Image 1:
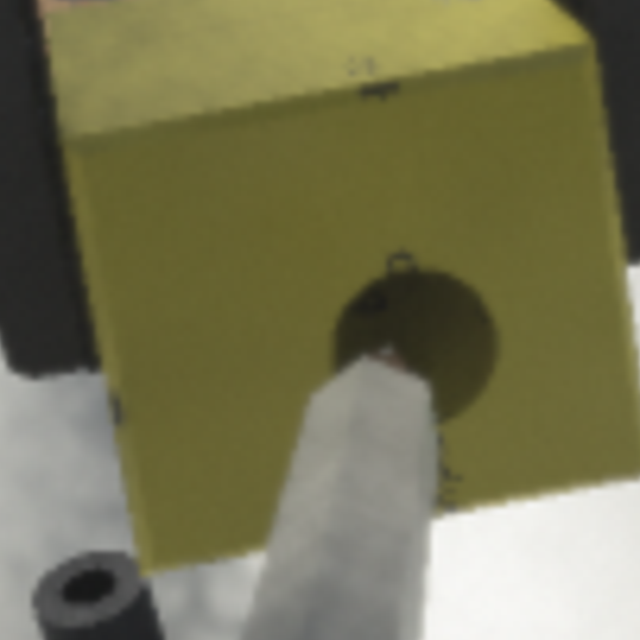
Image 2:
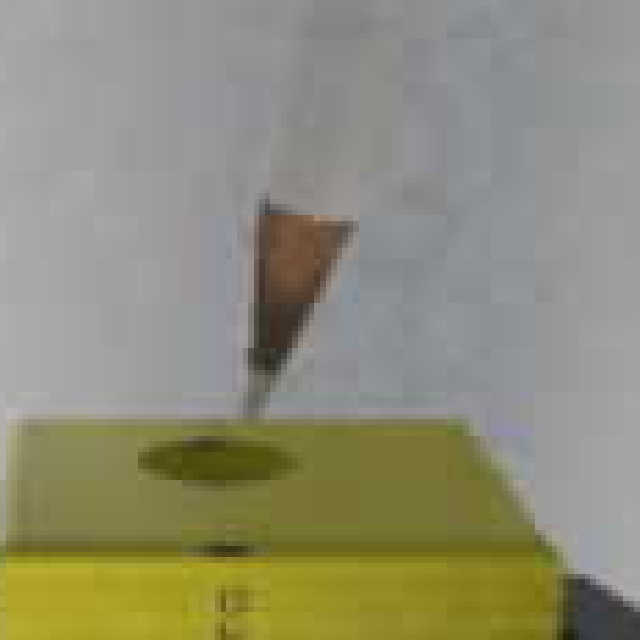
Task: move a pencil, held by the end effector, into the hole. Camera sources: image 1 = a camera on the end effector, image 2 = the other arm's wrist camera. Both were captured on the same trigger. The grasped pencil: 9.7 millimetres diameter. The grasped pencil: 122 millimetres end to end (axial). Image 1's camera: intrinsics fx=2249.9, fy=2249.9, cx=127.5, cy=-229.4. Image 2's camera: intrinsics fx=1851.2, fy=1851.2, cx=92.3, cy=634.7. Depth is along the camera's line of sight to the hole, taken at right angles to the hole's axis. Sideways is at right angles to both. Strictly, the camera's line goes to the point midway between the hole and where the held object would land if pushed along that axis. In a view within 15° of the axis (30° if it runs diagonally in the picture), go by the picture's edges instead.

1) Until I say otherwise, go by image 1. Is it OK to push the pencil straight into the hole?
Not yet. Swing the pencil's tail end 9 deg right and 12 deg away from the camera, pivoting on its leading end. Move the pencil 2.1 mm right and 2.7 mm away from the camera. Then slide it straight in.
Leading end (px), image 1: (388, 352)
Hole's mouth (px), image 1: (414, 349)
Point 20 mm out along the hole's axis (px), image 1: (466, 452)
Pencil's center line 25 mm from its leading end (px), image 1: (370, 445)
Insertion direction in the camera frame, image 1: [-0.06, -0.13, 0.99]
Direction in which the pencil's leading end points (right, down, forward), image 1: [0.16, 0.00, 0.99]
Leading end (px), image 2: (250, 419)
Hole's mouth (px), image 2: (216, 460)
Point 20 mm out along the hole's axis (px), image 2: (222, 232)
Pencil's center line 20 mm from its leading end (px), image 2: (311, 198)
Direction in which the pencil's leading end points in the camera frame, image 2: [-0.20, 0.84, 0.51]
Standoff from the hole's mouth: 4.3 mm
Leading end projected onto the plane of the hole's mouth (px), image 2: (249, 467)
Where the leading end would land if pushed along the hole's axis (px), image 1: (378, 332)
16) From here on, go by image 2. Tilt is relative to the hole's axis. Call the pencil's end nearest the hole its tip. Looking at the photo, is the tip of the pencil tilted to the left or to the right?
To the left.
